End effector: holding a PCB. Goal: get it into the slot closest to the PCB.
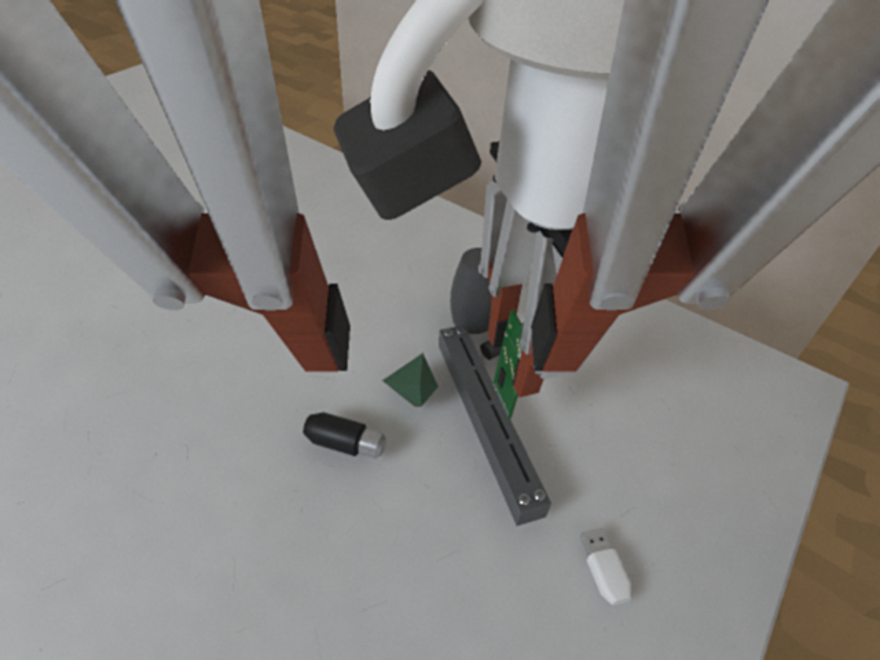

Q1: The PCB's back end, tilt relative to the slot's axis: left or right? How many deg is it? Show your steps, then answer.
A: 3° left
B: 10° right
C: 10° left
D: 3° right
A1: Tip at (501, 401)
50 mm back along its center line: (518, 341)
If it were straight, that would be at (513, 339)
The difference has a component of 4.5 px right
At about 2.04 px/mm, that's 4.5 / 2.04 = 2.2 mm
Its back end leans asin(2.2 / 50) = 3° that way, so its tip points left
=> D
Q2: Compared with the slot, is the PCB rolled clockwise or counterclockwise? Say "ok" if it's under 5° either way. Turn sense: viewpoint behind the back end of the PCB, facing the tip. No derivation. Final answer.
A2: ok
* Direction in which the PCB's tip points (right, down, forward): [-0.09, 0.68, 0.73]
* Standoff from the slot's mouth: 15.4 mm
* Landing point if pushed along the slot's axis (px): (498, 417)
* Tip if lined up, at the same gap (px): (503, 405)
